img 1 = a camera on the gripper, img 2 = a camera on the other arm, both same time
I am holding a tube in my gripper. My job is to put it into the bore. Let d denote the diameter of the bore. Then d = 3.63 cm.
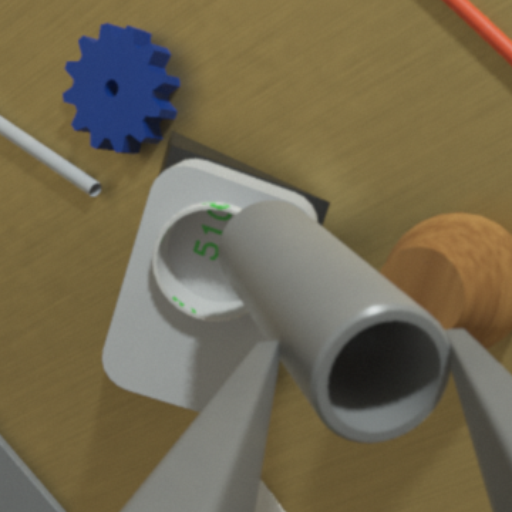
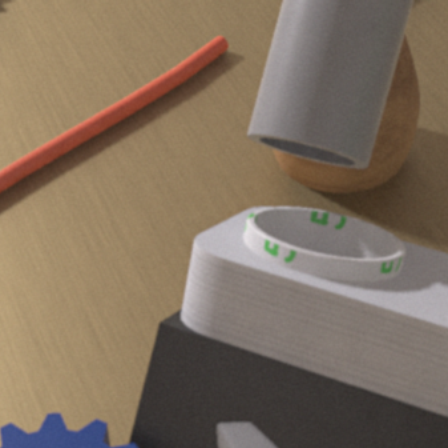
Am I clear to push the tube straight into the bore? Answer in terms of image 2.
Not yet. Tilt the tube's tail end 3° left and 20° towards the camera, pivoting on its tip. Shift the tube 9.0 mm right and 19.3 mm towards the camera. Then push it straight in.
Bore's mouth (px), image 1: (213, 264)
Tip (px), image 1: (270, 250)
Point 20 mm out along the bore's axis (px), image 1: (202, 279)
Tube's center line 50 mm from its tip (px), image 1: (320, 305)
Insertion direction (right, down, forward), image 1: [-0.07, -0.28, 0.96]
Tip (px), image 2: (307, 151)
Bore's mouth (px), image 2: (326, 232)
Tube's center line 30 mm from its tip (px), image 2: (338, 35)
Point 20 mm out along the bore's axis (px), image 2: (344, 152)
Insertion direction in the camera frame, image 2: [-0.16, 0.90, 0.41]
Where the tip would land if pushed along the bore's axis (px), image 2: (295, 205)
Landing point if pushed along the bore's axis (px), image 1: (274, 241)
